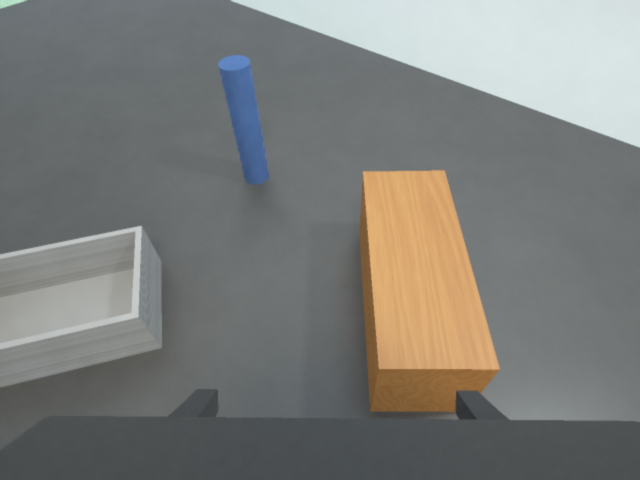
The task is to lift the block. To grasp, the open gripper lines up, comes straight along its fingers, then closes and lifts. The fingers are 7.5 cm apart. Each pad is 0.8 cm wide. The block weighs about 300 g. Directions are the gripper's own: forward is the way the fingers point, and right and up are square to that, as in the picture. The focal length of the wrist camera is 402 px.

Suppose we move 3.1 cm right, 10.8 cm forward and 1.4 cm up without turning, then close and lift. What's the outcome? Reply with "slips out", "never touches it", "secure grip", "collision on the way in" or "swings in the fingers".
collision on the way in

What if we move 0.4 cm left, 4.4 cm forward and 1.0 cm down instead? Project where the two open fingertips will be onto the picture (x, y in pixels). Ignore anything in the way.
[239, 372] and [415, 373]

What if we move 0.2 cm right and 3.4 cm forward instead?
[248, 359] and [436, 359]
